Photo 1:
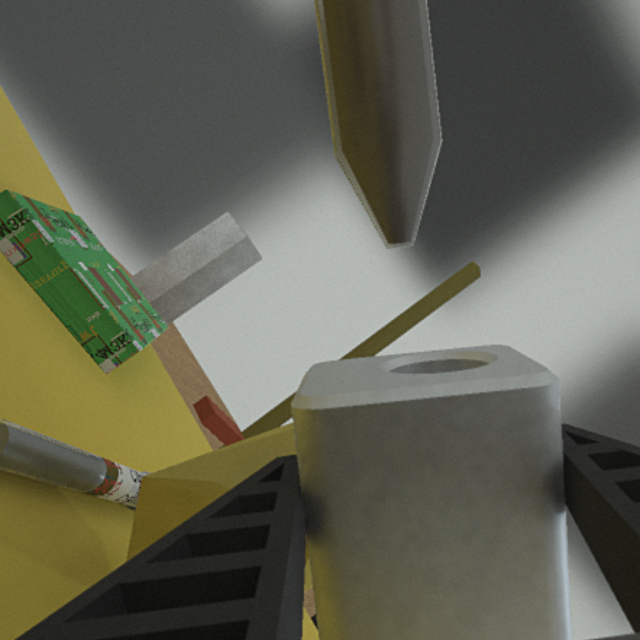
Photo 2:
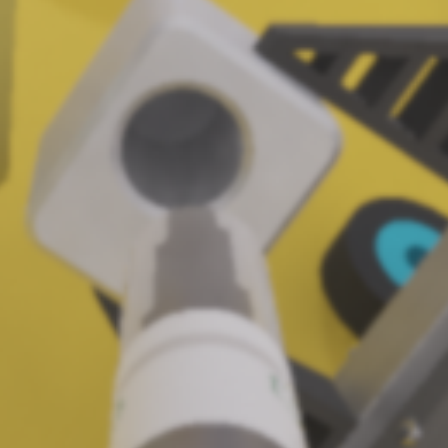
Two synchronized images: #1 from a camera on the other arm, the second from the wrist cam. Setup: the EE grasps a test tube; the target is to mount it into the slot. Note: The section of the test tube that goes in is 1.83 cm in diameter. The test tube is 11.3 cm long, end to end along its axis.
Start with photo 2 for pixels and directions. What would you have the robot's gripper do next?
Swing the test tube's back end 2° right, pivoting on its tip. Shift the test tube 0.6 mm left and 7.2 mm up in the image. Then guide it straight in.
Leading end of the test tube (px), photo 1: (400, 247)
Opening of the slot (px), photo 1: (438, 361)
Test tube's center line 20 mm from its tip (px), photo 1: (385, 127)
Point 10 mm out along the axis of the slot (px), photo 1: (434, 307)
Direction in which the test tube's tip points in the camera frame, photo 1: [0.12, 0.99, 0.12]
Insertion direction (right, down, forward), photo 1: [0.09, 0.98, 0.15]
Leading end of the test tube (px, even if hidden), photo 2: (193, 237)
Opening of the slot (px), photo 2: (182, 152)
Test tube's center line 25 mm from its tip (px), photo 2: (197, 295)
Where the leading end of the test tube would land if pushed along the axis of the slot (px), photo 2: (185, 198)
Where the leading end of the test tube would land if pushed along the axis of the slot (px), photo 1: (410, 368)

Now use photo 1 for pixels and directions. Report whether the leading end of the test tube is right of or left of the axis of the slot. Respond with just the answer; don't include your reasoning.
Left

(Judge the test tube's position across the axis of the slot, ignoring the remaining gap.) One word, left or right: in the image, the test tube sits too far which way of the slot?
left

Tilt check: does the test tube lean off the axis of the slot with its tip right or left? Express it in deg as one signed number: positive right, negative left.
2

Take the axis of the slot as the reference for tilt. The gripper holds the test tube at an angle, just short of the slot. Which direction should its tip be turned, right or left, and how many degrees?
Left, 2 degrees
